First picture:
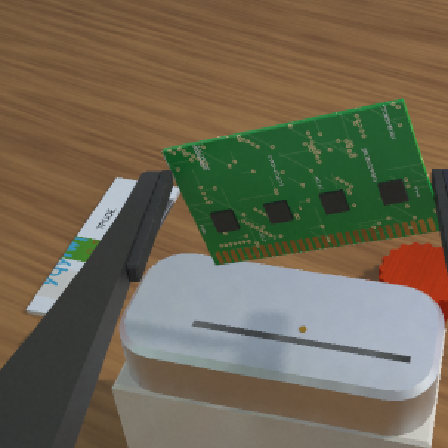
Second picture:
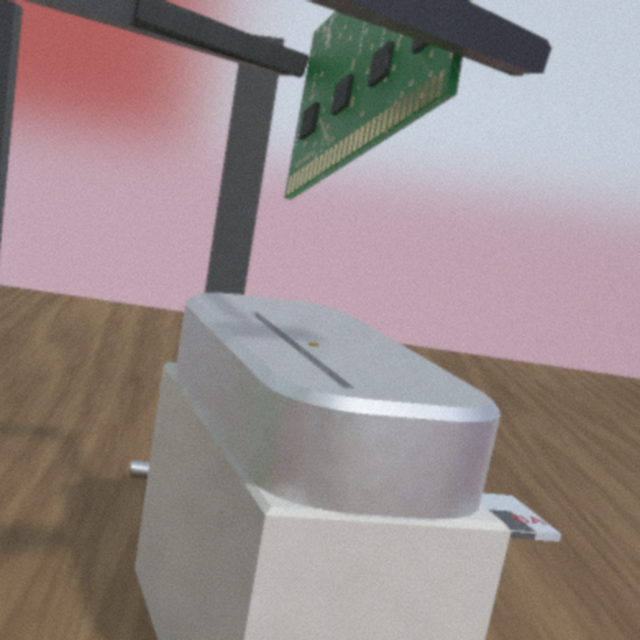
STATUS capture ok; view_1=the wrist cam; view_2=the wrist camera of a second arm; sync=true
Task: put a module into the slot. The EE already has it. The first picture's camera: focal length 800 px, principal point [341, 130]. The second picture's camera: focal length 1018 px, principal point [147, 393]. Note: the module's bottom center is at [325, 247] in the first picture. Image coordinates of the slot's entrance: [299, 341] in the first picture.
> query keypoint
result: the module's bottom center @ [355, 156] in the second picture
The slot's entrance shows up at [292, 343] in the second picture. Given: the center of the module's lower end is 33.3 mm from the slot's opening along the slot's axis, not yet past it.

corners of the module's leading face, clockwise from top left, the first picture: [221, 261], [440, 227], [440, 231], [219, 265]
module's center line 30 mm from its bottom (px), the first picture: [282, 140]
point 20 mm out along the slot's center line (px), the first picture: [297, 289]
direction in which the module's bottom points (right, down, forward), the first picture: [0.31, 0.85, 0.42]
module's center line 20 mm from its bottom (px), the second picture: [375, 40]
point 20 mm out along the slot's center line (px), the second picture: [312, 230]
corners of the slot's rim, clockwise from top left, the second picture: [247, 310], [256, 311], [354, 387], [342, 386]
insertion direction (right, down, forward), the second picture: [-0.13, 0.96, 0.26]
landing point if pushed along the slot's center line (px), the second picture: [320, 353]
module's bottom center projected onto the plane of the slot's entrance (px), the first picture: [326, 336]

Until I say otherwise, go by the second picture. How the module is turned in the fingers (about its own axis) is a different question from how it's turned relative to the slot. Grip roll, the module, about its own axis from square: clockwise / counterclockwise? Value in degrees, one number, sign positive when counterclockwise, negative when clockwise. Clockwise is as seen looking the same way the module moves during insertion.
-11

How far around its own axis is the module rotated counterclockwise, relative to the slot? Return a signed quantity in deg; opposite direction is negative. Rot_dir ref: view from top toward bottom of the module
2

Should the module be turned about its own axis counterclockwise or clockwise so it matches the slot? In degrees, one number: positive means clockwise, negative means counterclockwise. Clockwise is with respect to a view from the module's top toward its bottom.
2

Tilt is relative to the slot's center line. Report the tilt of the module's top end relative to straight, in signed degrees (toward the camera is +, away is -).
-21°

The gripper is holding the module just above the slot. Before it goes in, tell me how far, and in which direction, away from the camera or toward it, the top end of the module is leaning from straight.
21 degrees, away from the camera

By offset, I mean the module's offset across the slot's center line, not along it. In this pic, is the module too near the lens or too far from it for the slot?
Too near
